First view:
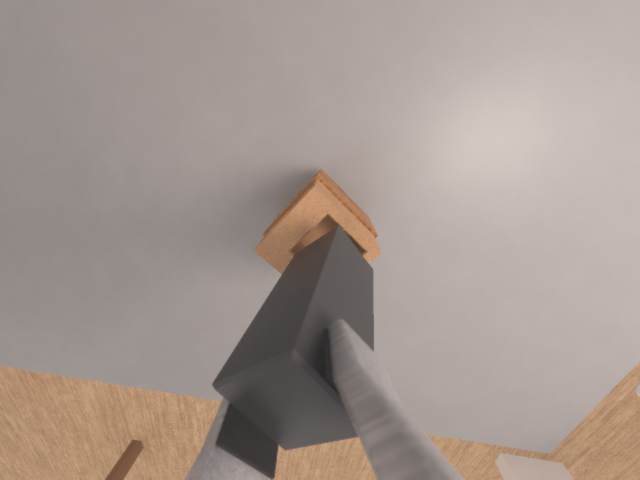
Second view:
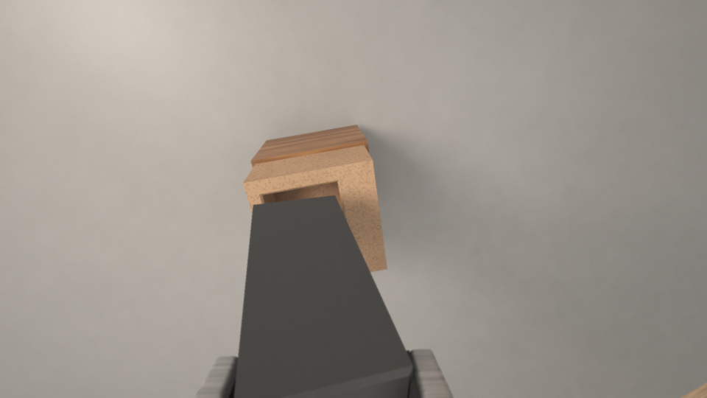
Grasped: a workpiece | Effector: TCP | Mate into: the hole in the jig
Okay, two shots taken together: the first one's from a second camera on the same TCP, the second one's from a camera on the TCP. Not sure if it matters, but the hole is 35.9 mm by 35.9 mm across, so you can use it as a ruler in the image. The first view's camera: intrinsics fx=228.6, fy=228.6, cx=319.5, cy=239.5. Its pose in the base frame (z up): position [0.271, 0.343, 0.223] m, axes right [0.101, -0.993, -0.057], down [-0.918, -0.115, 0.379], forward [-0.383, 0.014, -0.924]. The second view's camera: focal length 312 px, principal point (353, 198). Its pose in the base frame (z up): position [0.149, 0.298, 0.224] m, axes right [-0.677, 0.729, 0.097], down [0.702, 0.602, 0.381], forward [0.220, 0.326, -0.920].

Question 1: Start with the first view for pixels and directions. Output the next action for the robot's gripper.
Tilt the workpiece's tail end 8 degrees right and 3 degrees to the near side, pivoting on its tip. Twist it 7 degrees counterclockwise, as seen from its tail end. Shift the workpiece 3.9 mm left. Then slide it straight in.
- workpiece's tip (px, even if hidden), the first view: (333, 260)
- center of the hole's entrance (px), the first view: (327, 251)
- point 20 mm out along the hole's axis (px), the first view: (326, 266)
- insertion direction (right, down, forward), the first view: [0.06, -0.38, 0.92]
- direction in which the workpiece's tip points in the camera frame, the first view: [0.20, -0.41, 0.89]
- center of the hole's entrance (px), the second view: (307, 222)
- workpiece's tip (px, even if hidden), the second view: (298, 233)
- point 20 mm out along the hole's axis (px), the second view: (306, 243)
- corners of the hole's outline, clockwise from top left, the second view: (261, 195), (337, 182), (349, 247), (280, 259)
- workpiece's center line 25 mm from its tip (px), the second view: (304, 267)
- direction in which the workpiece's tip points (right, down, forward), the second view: [-0.24, -0.42, 0.88]
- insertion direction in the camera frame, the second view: [-0.10, -0.38, 0.92]
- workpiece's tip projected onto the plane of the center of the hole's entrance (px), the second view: (300, 219)
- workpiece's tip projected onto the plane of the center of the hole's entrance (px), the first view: (333, 250)
